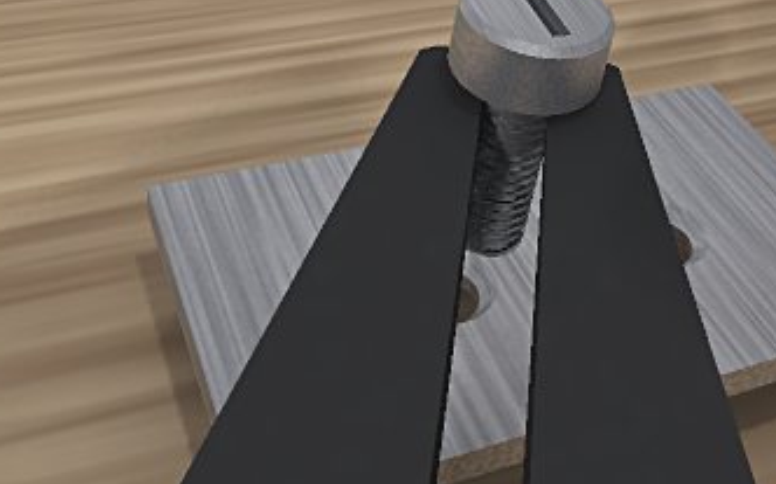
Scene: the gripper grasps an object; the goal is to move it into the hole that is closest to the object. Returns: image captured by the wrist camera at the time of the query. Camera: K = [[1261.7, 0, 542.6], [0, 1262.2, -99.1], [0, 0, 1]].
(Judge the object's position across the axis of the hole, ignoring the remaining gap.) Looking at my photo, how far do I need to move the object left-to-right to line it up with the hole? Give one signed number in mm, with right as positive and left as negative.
-4 mm

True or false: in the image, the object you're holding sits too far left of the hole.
False

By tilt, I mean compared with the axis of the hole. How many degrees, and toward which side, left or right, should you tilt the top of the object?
5 degrees, left

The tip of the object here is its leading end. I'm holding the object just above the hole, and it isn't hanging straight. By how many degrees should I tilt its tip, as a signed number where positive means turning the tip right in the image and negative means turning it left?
5°

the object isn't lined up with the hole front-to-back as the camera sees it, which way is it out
forward, toward the camera

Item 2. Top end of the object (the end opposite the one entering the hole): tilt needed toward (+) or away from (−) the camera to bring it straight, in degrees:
-2°
